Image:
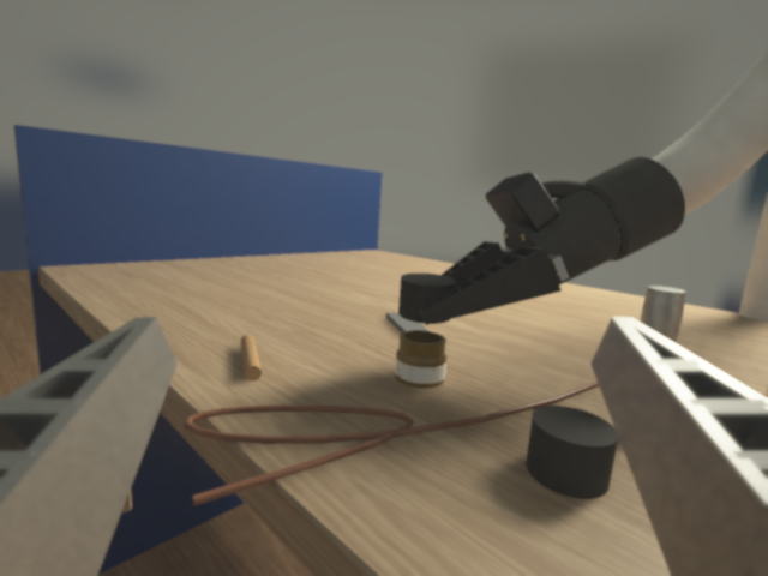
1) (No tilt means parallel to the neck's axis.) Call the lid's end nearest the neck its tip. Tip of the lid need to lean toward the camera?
Yes

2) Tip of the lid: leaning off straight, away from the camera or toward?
Away

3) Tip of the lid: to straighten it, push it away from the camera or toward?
Toward
